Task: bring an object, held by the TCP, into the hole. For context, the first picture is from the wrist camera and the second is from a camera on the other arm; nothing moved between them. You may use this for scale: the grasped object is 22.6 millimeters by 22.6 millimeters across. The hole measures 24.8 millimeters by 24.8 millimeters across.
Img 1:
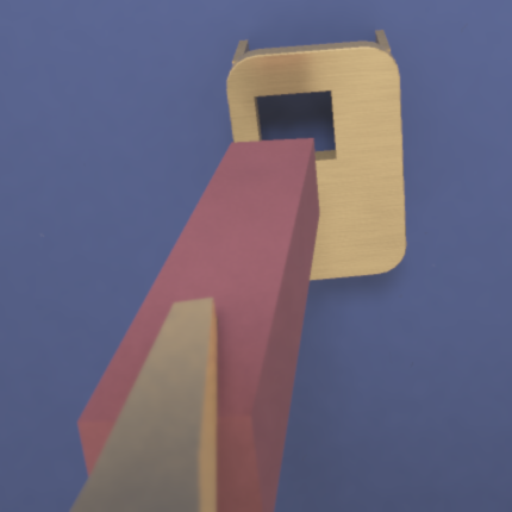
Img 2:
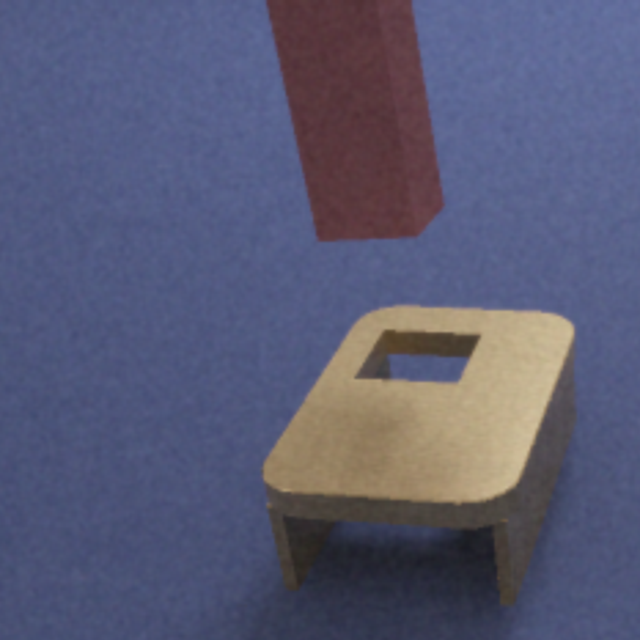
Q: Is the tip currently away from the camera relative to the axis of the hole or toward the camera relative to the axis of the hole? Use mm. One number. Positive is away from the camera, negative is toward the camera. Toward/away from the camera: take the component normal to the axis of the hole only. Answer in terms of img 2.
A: 1.9
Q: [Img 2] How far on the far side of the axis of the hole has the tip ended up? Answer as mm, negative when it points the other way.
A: 1.9
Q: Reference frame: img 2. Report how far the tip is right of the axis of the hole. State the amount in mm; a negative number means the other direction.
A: -4.3
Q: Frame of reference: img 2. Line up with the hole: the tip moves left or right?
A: Right
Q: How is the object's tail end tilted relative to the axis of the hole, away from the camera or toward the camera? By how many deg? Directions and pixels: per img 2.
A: 6° away
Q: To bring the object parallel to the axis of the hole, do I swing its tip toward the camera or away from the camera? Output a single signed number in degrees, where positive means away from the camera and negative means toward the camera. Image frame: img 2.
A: 6
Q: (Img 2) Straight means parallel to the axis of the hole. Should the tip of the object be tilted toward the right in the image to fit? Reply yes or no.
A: no
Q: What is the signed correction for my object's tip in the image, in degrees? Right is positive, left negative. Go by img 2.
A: -3°
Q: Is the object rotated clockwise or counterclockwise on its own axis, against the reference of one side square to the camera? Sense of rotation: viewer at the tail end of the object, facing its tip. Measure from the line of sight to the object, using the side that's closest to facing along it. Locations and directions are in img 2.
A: Clockwise
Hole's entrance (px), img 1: (296, 128)
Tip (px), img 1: (276, 178)
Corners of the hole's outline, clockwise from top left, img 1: (253, 96), (331, 90), (336, 159), (262, 165)
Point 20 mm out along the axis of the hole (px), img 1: (294, 157)
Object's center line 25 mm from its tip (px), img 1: (261, 223)
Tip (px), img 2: (382, 223)
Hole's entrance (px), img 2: (419, 355)
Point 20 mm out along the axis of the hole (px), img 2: (409, 275)
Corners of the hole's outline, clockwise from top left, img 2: (383, 329), (482, 334), (458, 383), (353, 378)
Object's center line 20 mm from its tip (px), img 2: (365, 129)
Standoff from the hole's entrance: 31.9 mm
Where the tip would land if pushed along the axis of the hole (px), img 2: (400, 354)
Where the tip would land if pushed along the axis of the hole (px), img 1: (281, 128)
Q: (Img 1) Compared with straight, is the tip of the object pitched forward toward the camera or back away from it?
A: The tip is pitched back away from the camera.
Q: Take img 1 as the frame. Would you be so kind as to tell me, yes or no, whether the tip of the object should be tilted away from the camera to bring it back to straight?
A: No
